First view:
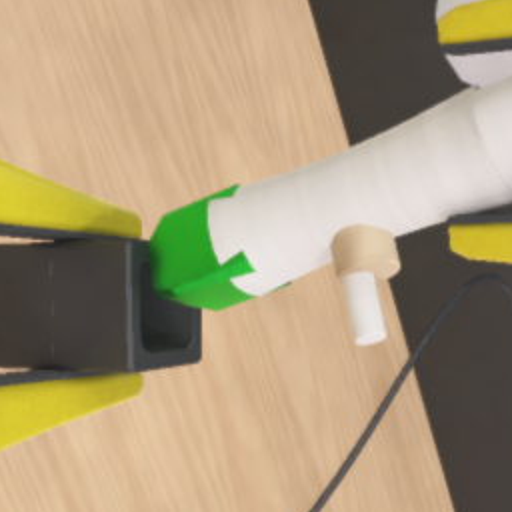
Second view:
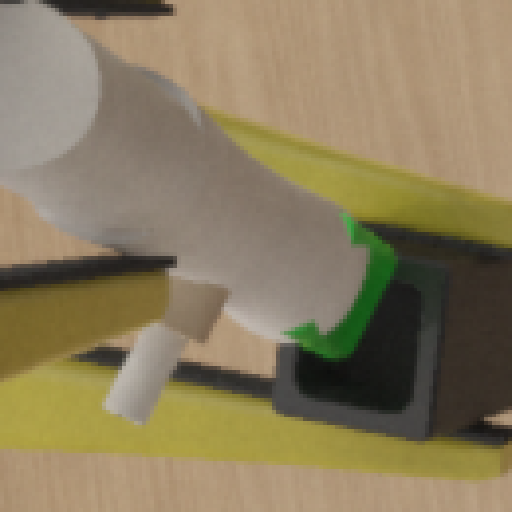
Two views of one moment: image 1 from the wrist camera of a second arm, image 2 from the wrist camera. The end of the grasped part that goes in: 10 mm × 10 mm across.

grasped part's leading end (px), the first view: [168, 272]
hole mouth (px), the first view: [168, 304]
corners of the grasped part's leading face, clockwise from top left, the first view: [146, 237], [181, 252], [189, 306], [154, 293]
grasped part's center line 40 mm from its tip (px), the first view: [497, 143]
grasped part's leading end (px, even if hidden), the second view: [336, 293]
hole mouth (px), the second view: [357, 340]
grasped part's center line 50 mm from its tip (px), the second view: [36, 105]
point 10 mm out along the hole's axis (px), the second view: [301, 353]
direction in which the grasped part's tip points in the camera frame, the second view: [0.25, 0.31, 0.92]
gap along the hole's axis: 1.3 mm
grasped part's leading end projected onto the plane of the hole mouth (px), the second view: [343, 292]
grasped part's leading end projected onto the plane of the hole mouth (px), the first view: [159, 272]
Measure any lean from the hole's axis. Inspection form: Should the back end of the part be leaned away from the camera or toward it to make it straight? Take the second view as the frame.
The back end should be leaned 8.3° away from the camera.
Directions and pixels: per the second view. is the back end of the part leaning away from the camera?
no
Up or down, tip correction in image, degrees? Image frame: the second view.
Up 16.1°
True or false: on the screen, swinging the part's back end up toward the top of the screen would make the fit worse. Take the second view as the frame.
True
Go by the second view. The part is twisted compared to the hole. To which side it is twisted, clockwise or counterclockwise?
Clockwise
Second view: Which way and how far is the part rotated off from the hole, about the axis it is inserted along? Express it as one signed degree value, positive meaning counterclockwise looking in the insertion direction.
-14.4°
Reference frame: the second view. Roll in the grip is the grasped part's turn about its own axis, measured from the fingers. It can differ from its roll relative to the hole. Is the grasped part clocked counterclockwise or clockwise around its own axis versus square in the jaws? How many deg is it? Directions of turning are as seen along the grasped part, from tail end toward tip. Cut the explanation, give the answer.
clockwise, 23.0°
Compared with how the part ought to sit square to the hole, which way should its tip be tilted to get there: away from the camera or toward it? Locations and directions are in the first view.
Away from the camera
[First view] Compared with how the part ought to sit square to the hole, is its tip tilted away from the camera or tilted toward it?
Toward it
